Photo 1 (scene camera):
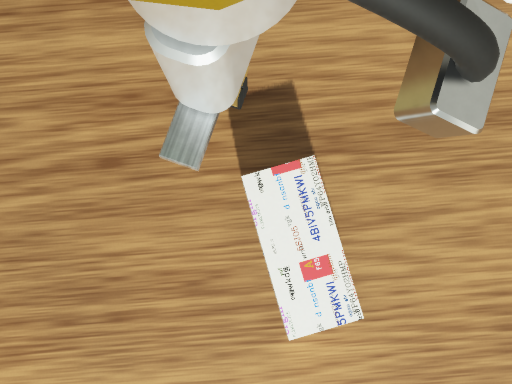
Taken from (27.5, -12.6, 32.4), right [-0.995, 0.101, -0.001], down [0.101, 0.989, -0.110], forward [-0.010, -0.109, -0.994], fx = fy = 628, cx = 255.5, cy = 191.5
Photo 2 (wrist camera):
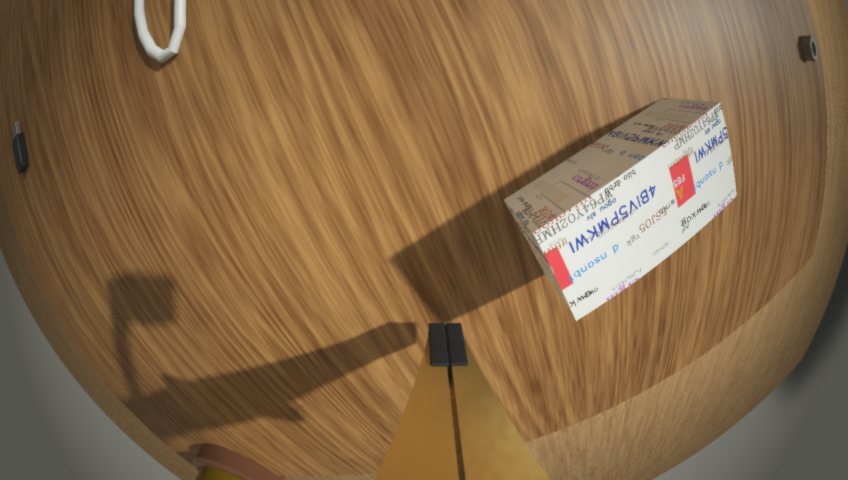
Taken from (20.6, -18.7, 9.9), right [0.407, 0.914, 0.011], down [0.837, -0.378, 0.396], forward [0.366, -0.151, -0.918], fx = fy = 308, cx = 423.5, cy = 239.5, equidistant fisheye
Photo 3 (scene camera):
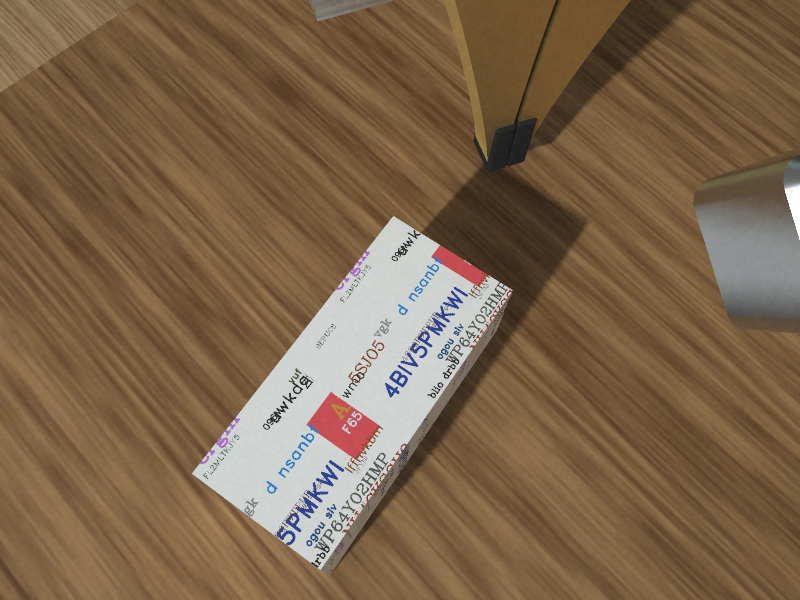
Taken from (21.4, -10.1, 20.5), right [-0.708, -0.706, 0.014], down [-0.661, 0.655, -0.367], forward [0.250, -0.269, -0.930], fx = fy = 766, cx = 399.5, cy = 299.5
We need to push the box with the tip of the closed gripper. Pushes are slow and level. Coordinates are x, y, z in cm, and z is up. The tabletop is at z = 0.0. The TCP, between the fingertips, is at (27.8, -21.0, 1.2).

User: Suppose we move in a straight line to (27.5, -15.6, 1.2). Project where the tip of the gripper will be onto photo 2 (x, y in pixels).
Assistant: (580, 272)

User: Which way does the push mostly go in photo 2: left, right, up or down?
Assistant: right

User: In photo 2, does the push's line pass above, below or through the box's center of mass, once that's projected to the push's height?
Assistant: Below it

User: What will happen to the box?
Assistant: It slides, and turns counterclockwise by about 15° (seen from above).

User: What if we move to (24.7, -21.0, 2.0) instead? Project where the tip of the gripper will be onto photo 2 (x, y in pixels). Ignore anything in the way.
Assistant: (406, 279)

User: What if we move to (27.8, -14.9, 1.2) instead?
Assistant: (597, 271)
